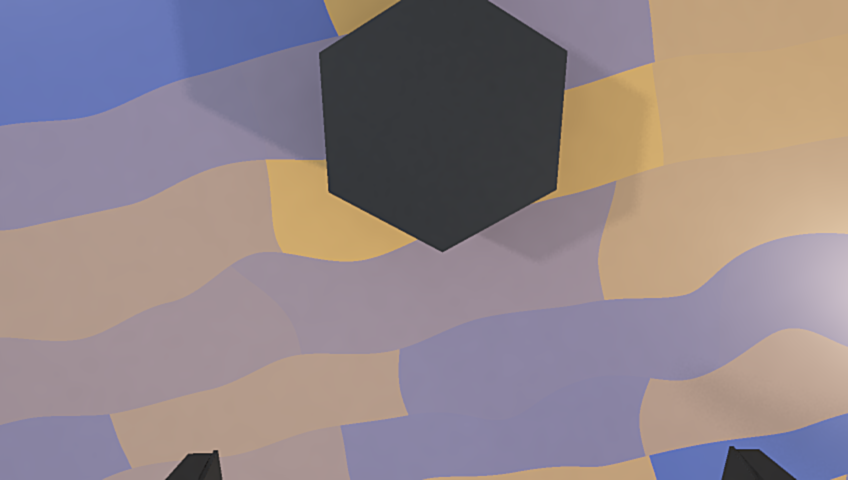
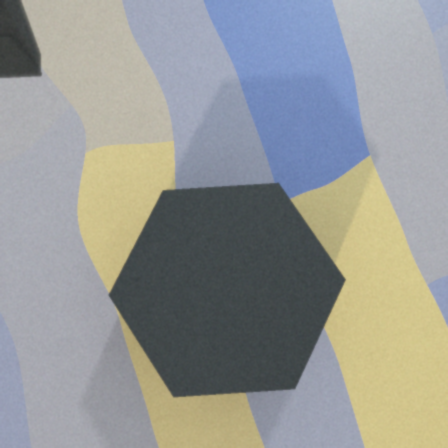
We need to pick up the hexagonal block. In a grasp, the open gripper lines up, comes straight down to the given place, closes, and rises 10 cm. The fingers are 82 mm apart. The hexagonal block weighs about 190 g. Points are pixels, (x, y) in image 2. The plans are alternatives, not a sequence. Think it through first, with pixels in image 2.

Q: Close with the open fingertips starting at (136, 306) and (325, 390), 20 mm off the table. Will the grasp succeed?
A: Way in: a finger hits the hexagonal block at (132, 293).
Answer: No.

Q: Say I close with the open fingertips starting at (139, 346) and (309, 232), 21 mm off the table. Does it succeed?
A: Way in: clear.
The fingers overlap it by 22 mm from their tips.
Width at the pads: 75 mm
Once gripped, the pads press on it head-on.
Weight: about 190 g
Center of mass: (227, 289), 0 mm horizontally from the middle of where it's gripped
The pads can hold that.
Answer: Yes.
